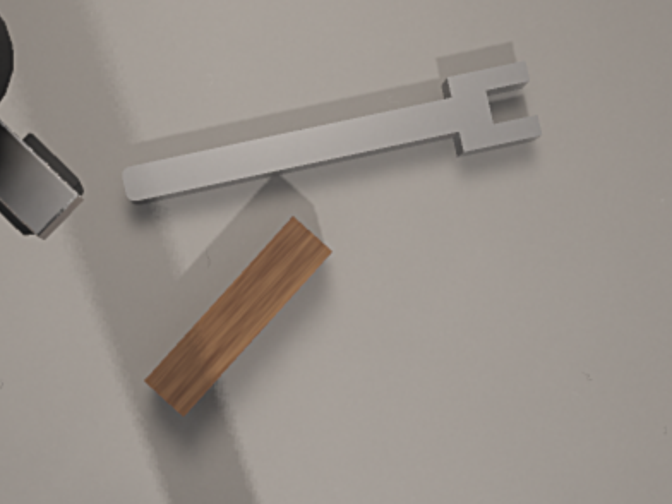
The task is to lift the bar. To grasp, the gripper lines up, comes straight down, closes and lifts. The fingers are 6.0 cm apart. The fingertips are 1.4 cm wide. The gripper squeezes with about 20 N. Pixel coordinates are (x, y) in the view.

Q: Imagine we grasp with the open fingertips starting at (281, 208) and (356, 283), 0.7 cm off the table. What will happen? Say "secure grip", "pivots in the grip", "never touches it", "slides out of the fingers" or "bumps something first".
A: secure grip
